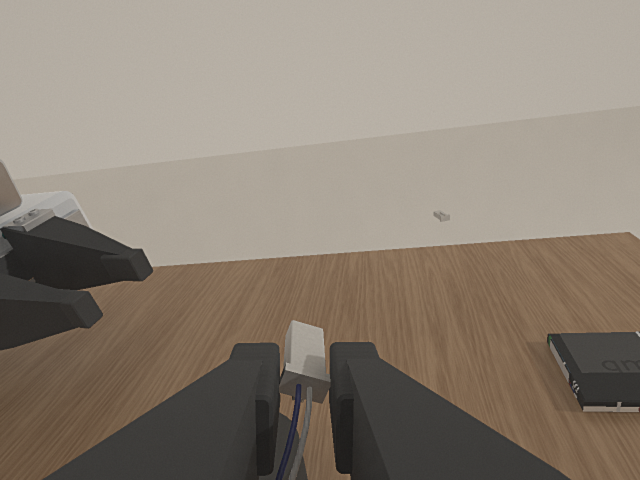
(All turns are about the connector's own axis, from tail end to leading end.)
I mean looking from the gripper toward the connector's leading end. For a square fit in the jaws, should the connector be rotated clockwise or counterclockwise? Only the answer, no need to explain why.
Counterclockwise

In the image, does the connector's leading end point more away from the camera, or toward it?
Away

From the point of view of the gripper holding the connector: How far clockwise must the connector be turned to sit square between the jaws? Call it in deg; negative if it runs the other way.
-19

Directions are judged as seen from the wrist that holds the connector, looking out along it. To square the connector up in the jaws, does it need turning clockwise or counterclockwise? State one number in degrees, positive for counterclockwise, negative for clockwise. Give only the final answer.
19

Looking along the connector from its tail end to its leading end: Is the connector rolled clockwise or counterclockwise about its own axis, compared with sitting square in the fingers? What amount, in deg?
19 degrees clockwise
